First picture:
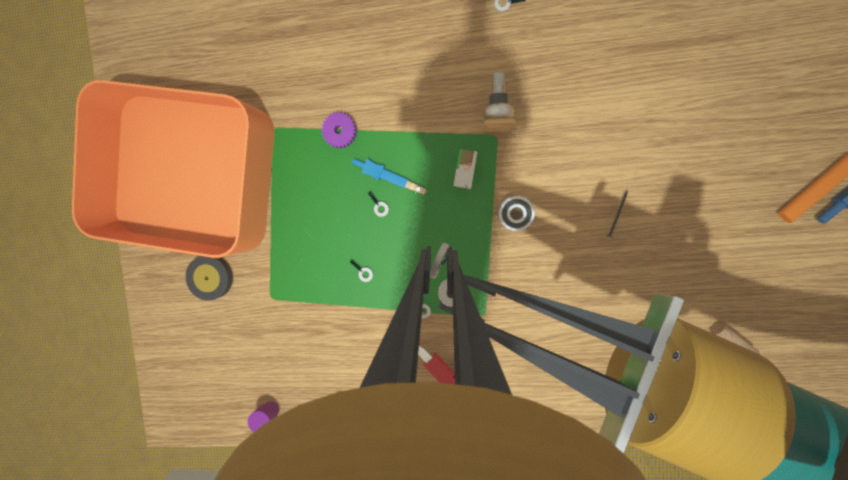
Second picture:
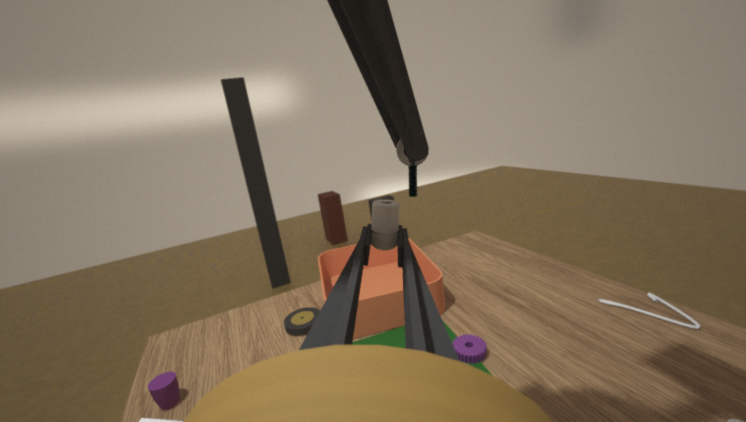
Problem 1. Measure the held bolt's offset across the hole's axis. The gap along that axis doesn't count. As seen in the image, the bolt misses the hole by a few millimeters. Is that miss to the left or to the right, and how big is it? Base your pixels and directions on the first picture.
To the left, 5 mm
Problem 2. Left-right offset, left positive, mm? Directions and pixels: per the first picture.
5 mm
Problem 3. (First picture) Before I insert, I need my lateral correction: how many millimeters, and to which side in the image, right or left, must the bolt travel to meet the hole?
5 mm, right
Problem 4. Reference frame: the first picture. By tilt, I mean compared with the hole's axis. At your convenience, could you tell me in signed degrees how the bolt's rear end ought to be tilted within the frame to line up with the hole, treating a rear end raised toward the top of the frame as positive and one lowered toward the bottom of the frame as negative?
+4°
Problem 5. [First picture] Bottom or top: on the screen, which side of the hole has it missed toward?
top
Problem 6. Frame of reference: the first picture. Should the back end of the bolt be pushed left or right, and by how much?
Right, 3°
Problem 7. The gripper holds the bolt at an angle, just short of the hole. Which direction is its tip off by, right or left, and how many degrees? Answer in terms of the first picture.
Right, 3 degrees
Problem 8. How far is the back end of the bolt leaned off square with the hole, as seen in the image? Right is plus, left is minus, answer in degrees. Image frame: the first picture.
-3°
